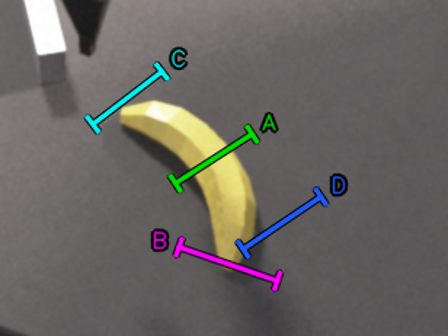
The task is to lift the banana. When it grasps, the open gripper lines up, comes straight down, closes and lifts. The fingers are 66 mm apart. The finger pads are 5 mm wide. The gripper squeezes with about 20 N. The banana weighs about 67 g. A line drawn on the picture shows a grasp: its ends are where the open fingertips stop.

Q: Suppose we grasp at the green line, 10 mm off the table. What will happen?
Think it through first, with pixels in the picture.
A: Open fingertips: (175, 183) and (252, 134)
Way in: clear.
The fingers overlap it by 16 mm from their tips.
Width at the pads: 30 mm
Once gripped, the pads press on it head-on.
Weight: about 67 g
Center of mass: (204, 167), 4 mm horizontally from the middle of where it's gripped
The pads can hold that.
Answer: It's held firmly, and lifts cleanly.
